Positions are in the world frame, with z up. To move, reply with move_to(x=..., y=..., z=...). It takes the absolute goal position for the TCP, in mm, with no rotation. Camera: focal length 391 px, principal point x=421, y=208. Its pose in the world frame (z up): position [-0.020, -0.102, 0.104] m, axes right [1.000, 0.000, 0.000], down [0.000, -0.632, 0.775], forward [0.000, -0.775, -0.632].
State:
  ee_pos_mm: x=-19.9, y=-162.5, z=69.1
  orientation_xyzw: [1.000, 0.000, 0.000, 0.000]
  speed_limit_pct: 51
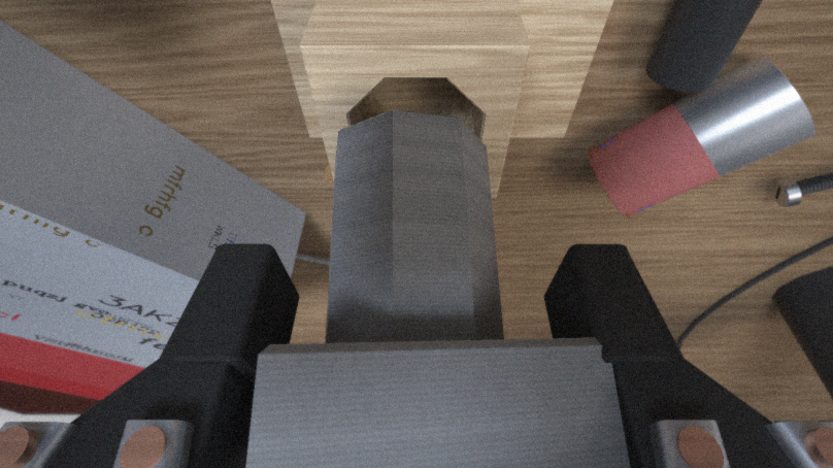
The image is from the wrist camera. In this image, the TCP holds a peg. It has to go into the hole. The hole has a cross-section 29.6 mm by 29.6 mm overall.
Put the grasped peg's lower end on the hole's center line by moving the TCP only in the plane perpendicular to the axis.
move_to(x=-18.5, y=-167.6, z=69.1)
